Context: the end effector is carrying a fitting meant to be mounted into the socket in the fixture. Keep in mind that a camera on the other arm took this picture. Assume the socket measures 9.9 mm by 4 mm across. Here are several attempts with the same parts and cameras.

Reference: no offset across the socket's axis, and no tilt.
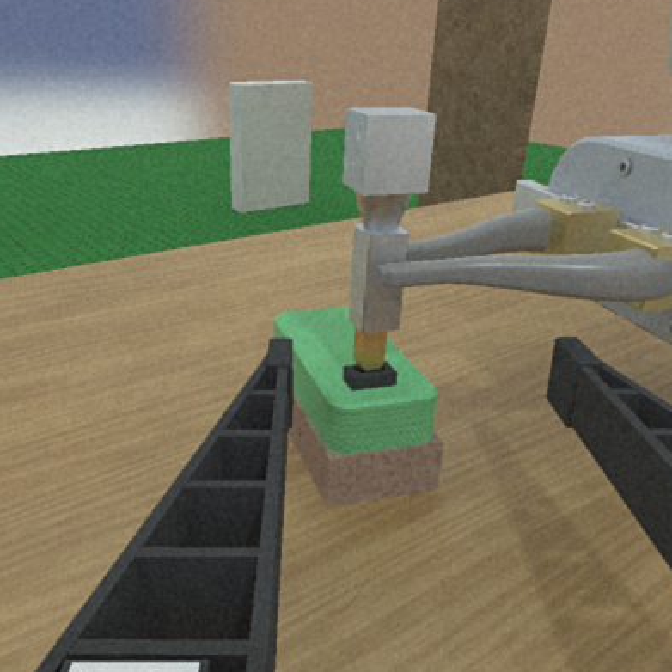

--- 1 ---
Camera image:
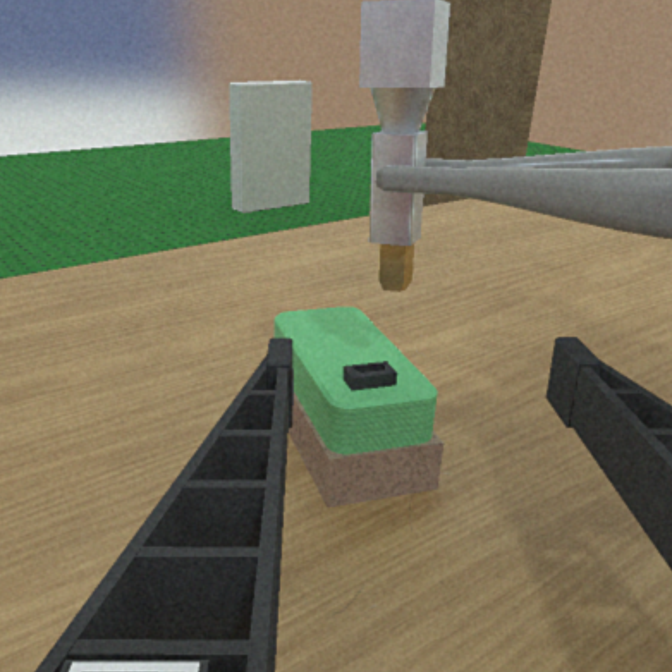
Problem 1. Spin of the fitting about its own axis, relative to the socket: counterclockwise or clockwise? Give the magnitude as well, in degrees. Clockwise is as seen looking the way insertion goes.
40° clockwise
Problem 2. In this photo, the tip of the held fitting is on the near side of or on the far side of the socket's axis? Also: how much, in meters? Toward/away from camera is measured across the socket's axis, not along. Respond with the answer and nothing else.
0.002 m to the far side
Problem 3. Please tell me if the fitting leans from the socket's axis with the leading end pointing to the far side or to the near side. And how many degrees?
3° to the near side

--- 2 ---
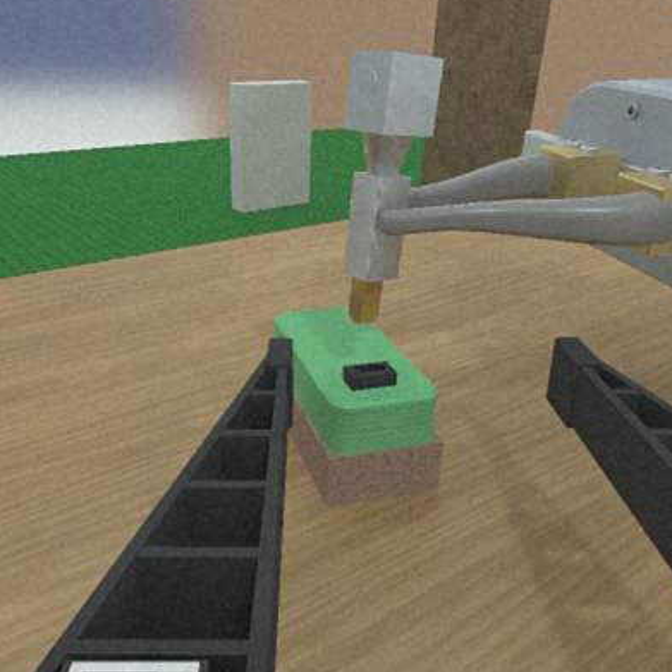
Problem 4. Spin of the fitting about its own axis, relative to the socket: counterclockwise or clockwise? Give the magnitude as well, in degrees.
19° counterclockwise
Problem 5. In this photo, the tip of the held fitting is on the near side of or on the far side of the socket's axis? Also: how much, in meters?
0.004 m to the far side
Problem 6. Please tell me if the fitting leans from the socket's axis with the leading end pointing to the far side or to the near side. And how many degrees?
5° to the near side

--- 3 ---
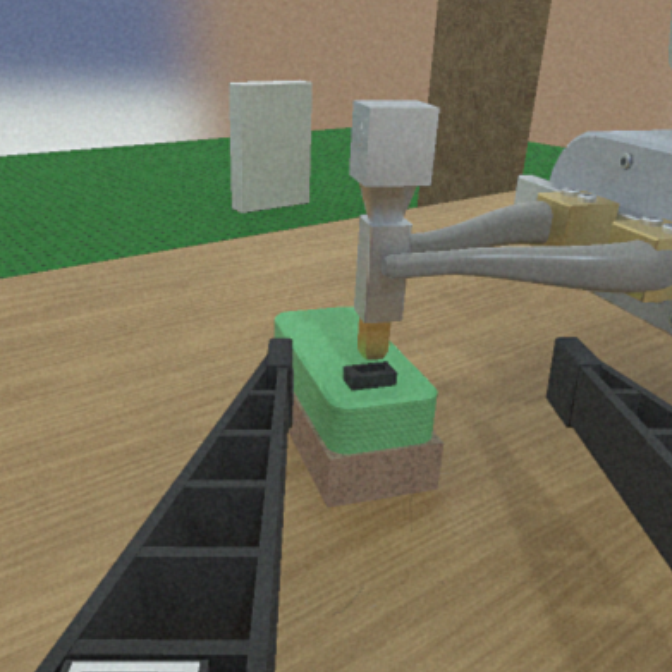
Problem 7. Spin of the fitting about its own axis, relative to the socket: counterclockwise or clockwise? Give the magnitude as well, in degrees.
5° clockwise
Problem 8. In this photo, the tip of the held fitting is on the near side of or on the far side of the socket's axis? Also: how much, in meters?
0.004 m to the far side
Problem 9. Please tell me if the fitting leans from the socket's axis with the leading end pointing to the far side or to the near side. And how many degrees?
0°

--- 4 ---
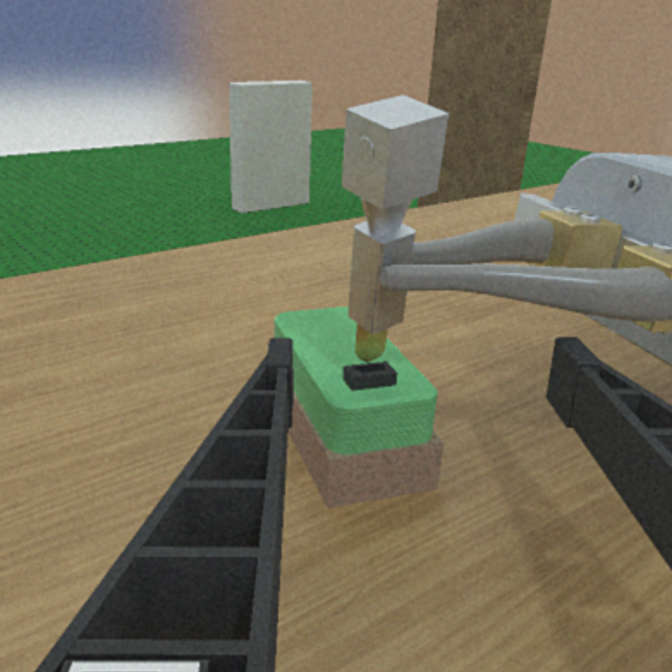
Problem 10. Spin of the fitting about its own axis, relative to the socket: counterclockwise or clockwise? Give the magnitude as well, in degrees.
20° counterclockwise
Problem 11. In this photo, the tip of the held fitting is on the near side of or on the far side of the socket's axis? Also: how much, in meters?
0.000 m
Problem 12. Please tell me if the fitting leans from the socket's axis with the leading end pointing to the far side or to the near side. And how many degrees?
12° to the far side
